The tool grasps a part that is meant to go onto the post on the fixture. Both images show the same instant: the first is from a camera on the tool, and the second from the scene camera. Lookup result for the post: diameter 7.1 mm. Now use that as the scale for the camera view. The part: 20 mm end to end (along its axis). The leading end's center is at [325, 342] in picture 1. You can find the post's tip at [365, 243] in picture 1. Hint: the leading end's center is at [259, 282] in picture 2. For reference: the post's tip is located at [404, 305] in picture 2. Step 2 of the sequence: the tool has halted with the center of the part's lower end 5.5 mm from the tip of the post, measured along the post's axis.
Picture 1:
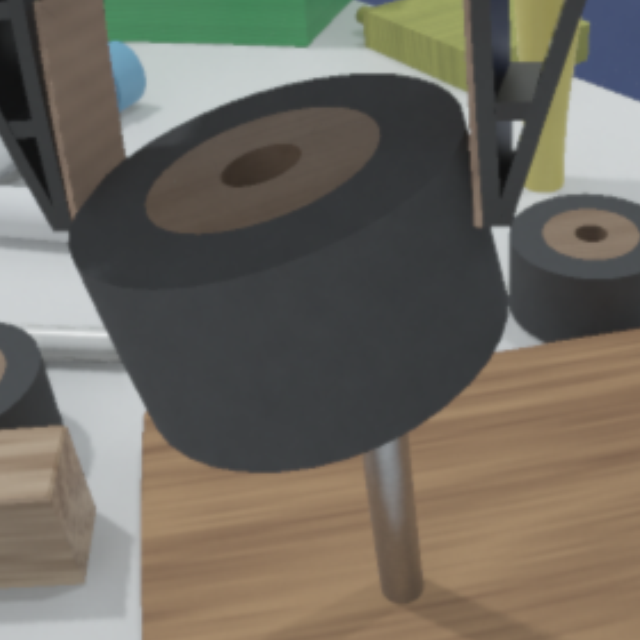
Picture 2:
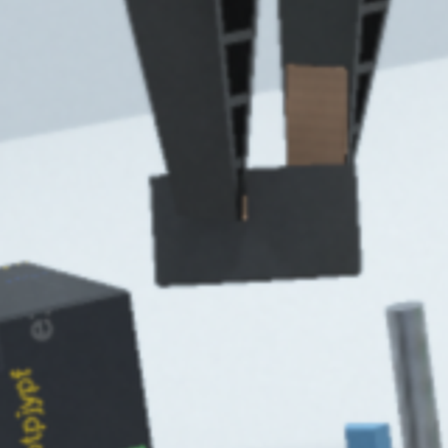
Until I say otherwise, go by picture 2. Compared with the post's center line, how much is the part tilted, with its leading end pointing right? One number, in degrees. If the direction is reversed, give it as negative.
-4

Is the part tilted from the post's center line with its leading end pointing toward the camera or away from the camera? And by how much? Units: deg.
toward, 11°

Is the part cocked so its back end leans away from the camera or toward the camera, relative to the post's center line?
away

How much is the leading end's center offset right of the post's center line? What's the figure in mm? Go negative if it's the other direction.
-25.2

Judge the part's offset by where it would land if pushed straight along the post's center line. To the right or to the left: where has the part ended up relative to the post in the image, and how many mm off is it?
To the left, 25.2 mm

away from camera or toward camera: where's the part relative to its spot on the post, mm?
away from camera, 11.3 mm

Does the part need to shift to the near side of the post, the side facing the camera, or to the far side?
near
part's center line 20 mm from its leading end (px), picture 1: [261, 167]
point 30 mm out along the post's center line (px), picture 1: [351, 12]
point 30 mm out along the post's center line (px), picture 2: [383, 140]
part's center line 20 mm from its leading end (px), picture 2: [253, 171]
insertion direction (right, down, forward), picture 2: [0.13, 0.98, 0.16]
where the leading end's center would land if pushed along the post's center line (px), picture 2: [263, 311]
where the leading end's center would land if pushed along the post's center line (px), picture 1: [330, 385]
